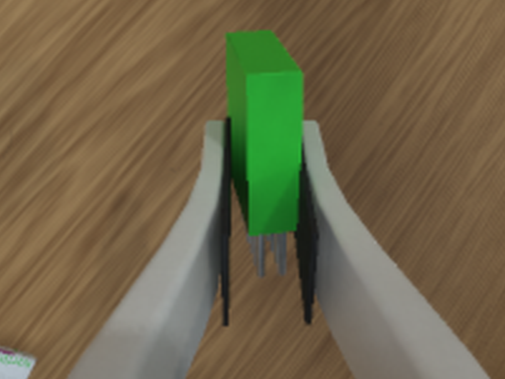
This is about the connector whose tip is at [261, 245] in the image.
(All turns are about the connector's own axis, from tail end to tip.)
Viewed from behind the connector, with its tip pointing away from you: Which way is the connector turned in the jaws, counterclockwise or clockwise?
counterclockwise
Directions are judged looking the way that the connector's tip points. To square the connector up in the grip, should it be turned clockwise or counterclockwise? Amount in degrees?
8.7 degrees clockwise
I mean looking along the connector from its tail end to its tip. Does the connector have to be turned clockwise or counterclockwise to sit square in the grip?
clockwise
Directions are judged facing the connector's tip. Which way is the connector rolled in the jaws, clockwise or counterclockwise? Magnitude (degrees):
8.7 degrees clockwise
